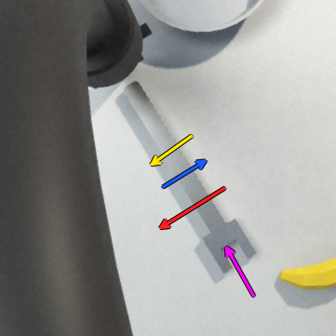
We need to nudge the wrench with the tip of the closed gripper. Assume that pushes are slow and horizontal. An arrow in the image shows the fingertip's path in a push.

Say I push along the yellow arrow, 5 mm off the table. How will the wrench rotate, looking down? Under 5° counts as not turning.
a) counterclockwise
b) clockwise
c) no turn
a
